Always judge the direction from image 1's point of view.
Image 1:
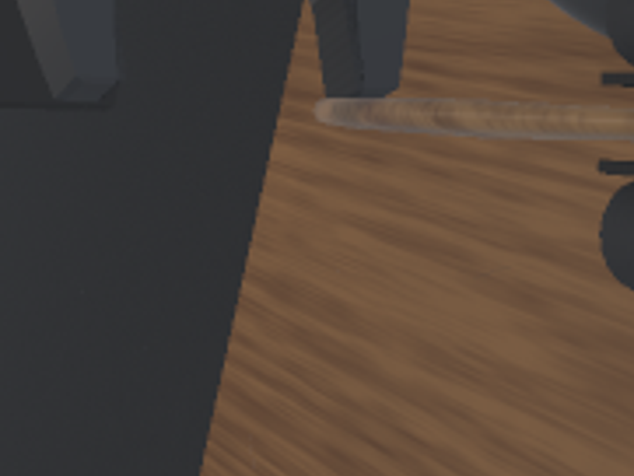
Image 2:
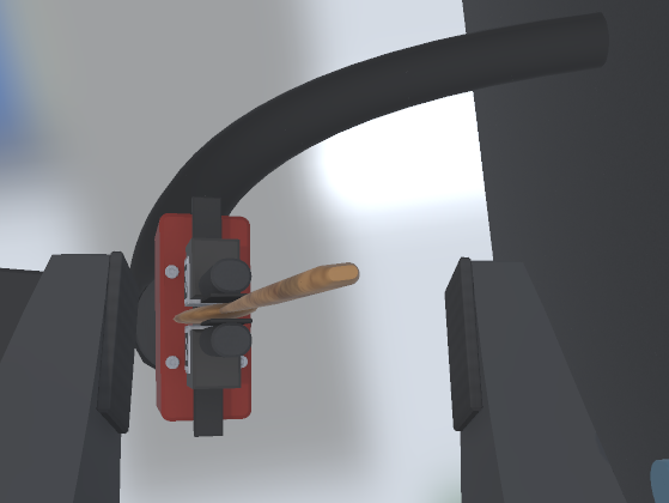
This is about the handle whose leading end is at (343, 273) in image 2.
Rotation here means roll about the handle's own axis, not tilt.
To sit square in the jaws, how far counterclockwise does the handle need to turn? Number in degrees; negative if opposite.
8.3
